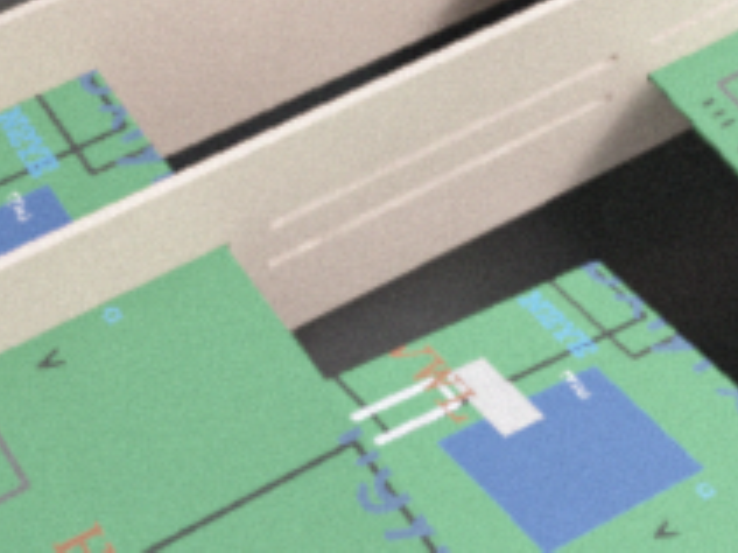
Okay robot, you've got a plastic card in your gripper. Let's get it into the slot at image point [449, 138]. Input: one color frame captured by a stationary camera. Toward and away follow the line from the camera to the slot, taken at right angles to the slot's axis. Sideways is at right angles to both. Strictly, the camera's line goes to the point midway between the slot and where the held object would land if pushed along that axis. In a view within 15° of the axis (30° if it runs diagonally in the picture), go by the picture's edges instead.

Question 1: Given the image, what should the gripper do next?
Swing the plastic card's back end 6.8° left, pivoting on its tip. Twist it 15.9° counterclockwise, as seen from its back end. Shift the plastic card 15.3 mm right and 3.3 mm toward the camera. Then slide it straight in.

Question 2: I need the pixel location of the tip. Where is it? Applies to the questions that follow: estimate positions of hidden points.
(449, 327)

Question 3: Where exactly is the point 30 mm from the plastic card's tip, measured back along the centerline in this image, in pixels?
(613, 487)

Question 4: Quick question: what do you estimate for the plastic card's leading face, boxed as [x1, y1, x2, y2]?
[295, 263, 588, 398]

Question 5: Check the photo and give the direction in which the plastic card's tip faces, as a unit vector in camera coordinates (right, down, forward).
[-0.63, -0.49, 0.60]

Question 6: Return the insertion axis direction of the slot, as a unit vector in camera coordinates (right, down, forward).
[-0.53, -0.56, 0.63]

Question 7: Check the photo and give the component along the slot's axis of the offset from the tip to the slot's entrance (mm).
19.1 mm

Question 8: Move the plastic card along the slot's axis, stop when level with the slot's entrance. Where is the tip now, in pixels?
(368, 224)
